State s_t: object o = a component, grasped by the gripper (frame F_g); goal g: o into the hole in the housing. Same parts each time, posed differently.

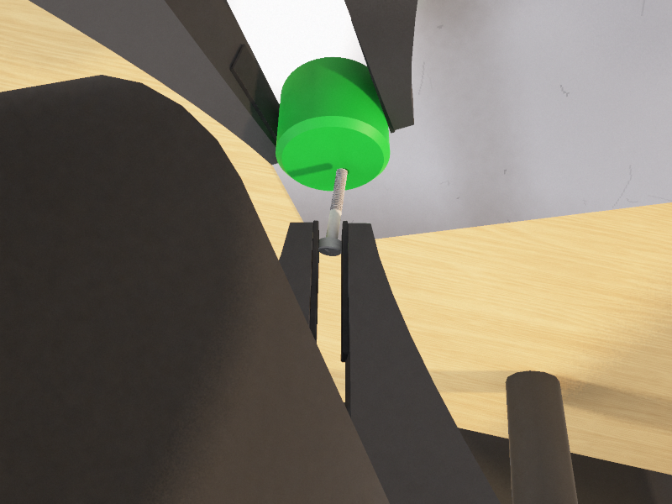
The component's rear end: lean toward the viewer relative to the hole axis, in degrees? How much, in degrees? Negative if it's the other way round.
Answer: -2
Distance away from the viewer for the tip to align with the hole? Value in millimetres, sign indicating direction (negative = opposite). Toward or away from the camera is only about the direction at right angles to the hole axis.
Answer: 3.8
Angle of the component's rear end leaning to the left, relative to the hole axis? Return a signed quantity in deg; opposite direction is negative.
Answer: 7

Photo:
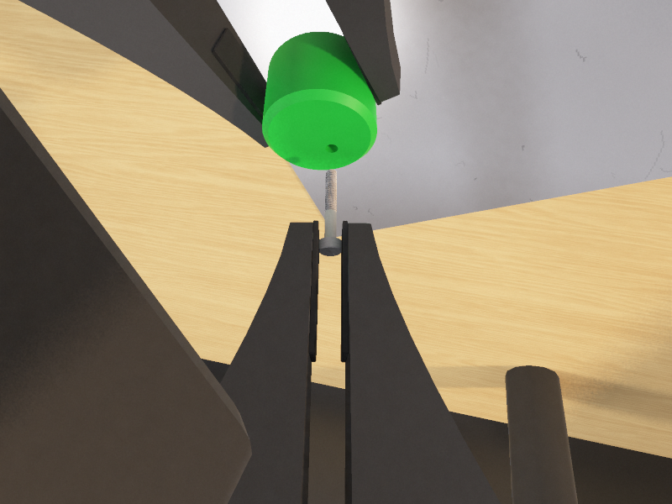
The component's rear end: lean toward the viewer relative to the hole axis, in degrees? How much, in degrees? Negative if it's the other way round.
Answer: 0
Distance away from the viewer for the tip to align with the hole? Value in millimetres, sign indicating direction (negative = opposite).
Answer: 0.0
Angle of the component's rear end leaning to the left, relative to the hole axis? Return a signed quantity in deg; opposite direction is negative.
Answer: 0

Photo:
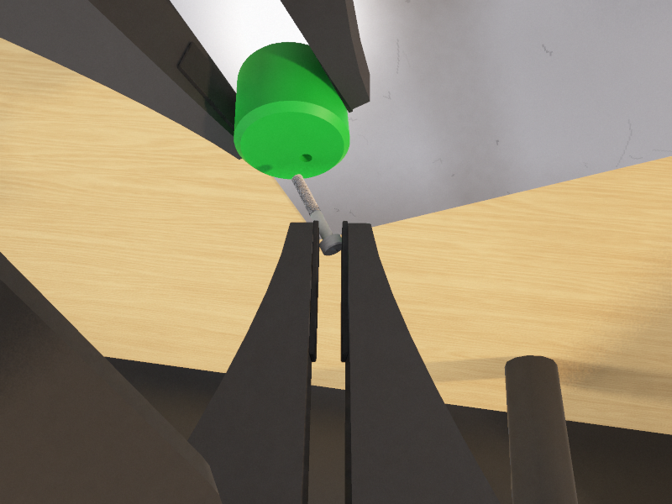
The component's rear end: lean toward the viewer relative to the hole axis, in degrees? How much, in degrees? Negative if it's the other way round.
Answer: 2
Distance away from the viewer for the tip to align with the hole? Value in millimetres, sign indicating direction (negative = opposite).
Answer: 0.6
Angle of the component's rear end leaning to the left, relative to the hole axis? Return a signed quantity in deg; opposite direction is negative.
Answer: -22

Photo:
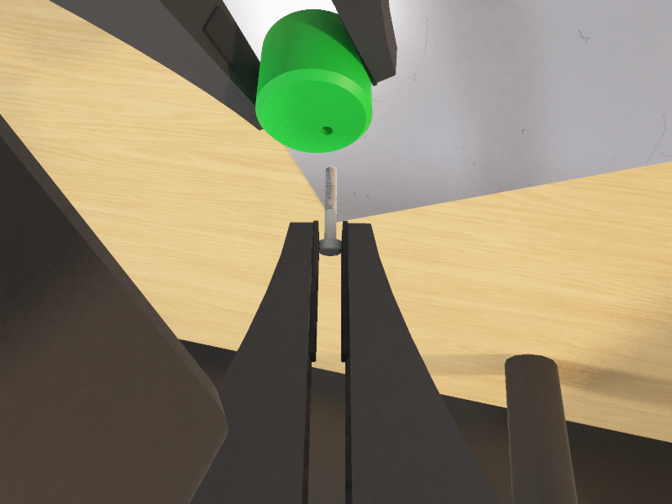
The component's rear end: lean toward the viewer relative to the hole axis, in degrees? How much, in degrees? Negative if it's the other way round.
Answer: -2
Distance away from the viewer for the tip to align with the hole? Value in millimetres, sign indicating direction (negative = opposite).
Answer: -1.4
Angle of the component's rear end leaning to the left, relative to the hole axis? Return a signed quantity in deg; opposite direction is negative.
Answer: 0

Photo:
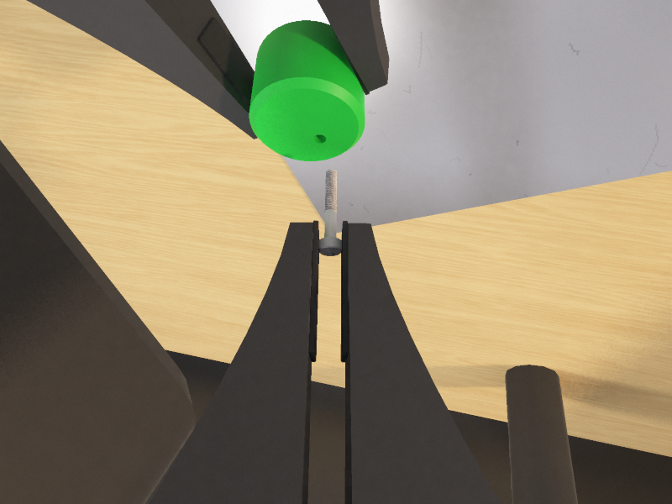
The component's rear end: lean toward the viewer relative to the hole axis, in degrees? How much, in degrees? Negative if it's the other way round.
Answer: 0
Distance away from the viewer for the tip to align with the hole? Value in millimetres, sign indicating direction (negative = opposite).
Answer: -1.4
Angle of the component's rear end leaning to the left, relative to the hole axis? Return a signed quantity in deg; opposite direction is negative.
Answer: 0

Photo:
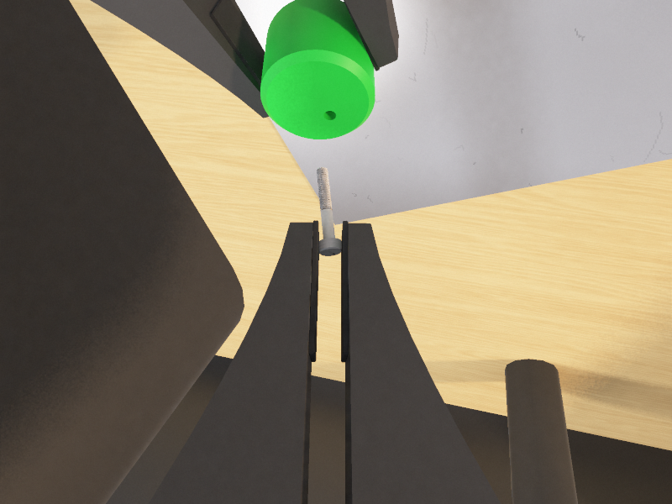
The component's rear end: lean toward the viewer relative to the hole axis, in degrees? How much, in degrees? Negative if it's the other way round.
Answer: -3
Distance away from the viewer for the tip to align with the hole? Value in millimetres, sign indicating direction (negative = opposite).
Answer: -2.5
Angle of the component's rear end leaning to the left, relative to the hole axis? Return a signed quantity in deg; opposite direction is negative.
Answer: -6

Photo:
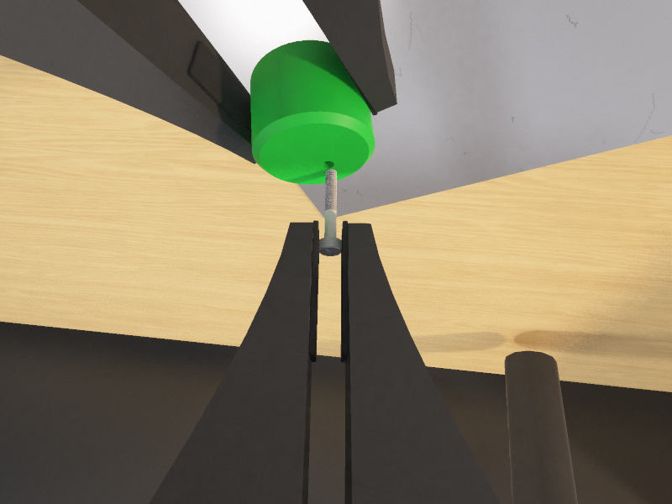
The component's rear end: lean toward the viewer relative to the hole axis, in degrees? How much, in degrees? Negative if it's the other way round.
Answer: 6
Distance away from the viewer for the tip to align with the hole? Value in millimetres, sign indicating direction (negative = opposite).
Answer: -3.3
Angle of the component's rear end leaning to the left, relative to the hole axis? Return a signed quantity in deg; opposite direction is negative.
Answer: 5
